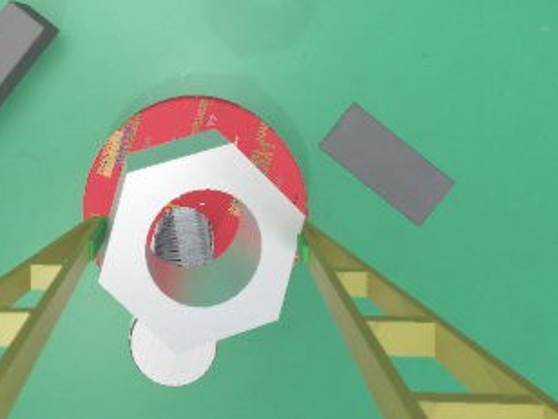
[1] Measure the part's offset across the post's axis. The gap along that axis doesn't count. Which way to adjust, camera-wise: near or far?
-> Far.

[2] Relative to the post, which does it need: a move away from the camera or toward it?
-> away

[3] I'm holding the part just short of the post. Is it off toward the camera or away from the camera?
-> It's off toward the camera.

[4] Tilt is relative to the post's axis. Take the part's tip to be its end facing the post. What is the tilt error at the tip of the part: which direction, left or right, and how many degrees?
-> Left, 9°

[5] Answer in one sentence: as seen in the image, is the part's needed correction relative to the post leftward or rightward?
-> Its needed correction is leftward.
